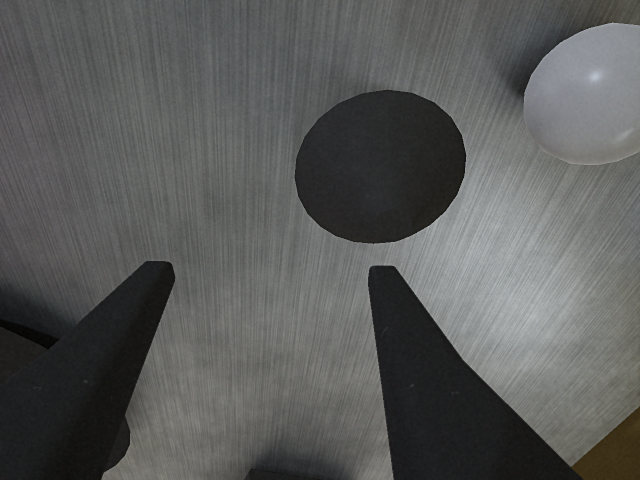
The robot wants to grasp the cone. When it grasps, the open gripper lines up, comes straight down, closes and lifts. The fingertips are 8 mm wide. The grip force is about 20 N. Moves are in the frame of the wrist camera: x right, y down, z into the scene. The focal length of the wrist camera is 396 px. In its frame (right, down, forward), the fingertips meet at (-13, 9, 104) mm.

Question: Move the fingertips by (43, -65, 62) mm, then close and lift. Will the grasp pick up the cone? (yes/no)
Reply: no

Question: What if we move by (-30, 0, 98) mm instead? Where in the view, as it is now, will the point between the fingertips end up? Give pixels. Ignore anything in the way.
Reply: (237, 257)

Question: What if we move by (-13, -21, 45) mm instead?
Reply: (252, 206)
